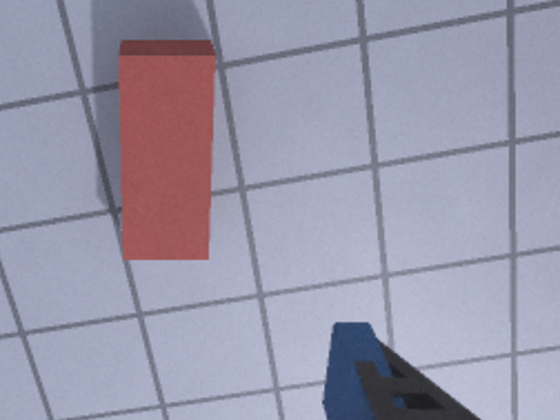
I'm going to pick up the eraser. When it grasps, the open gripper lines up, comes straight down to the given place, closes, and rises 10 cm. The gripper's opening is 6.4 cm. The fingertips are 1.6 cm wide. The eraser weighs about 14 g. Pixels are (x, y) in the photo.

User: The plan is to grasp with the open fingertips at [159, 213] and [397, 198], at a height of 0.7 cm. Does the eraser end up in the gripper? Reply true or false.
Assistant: false
